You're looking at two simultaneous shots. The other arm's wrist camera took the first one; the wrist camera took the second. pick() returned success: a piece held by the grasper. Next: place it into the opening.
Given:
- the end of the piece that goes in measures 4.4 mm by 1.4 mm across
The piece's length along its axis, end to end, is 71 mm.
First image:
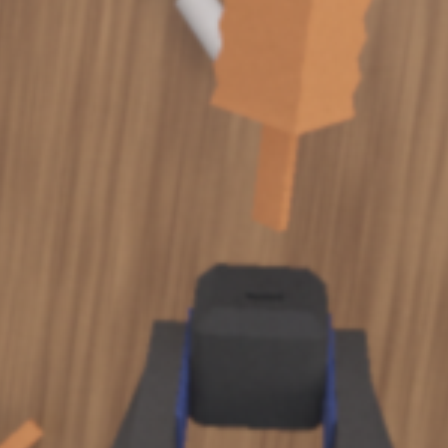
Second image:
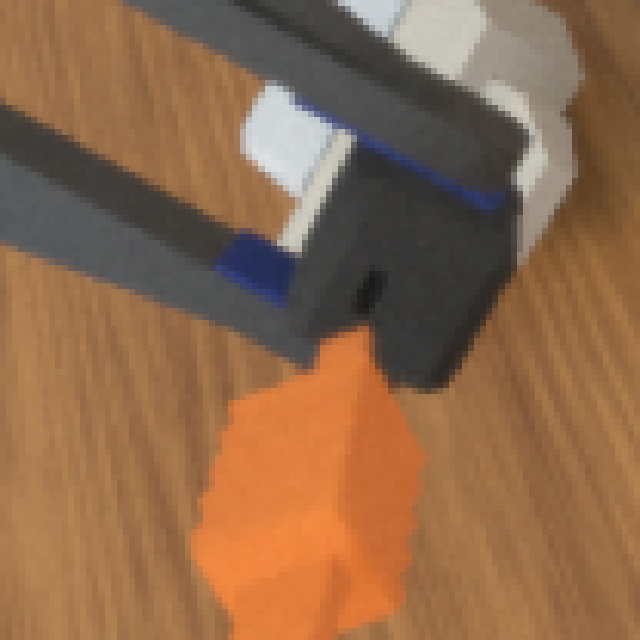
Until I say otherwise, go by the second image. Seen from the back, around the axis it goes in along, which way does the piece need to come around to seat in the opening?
Counterclockwise
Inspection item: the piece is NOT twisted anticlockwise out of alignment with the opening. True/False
True
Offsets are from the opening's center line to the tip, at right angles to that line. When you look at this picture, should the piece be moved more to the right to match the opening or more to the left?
right
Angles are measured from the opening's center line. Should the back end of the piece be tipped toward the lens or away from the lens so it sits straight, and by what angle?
Toward the lens, 3°
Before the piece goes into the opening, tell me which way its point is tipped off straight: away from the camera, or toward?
Toward
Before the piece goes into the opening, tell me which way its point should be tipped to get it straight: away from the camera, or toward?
Away
